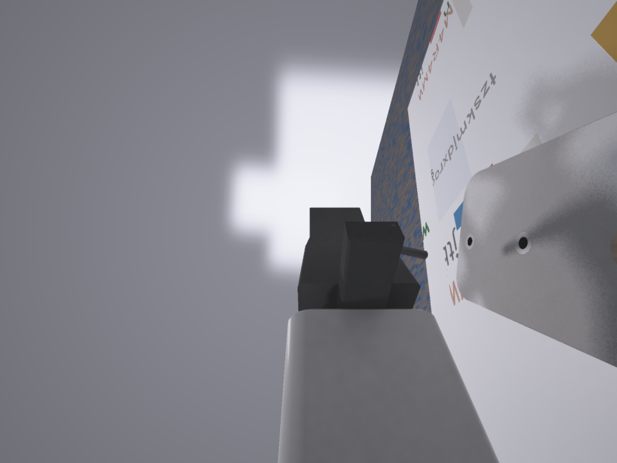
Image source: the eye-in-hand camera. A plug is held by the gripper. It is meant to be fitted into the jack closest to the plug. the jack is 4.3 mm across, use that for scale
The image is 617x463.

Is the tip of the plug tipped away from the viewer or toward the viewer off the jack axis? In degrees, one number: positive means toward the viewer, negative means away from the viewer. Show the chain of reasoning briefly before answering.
Tip at x=426, y=255
10 mm back along its center line: x=405, y=250
If it were straight, that would be at x=403, y=253
The difference has a component of 0.7 px toward the viewer
At about 0.65 px/mm, that's 0.7 / 0.65 = 1.1 mm
Its rear end leans asin(1.1 / 10) = 6° that way, so its tip points away from the viewer
Final answer: -6
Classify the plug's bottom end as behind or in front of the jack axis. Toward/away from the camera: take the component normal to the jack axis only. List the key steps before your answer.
Tip at x=426, y=255, jack at x=469, y=241
Gap along the axis ≈ 21.7 mm
Pushed straight in, it lands at x=476, y=260
Its miss has a component of 8.4 px toward the viewer
Scale that way ≈ 1.19 px/mm
Offset = 8.4 / 1.19 = 7.1 mm
Final answer: in front
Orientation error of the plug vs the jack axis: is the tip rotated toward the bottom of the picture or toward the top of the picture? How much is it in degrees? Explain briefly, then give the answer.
Tip at x=426, y=255
10 mm back along its center line: x=405, y=250
If it were straight, that would be at x=403, y=253
The difference has a component of 2.5 px toward the top of the picture
At about 2.22 px/mm, that's 2.5 / 2.22 = 1.1 mm
Its rear end leans asin(1.1 / 10) = 6° that way, so its tip points toward the bottom of the picture
Final answer: 6° down
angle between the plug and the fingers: 96°
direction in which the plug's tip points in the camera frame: [0.98, 0.22, 0.03]
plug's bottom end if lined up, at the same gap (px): x=422, y=236
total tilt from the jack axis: 9°
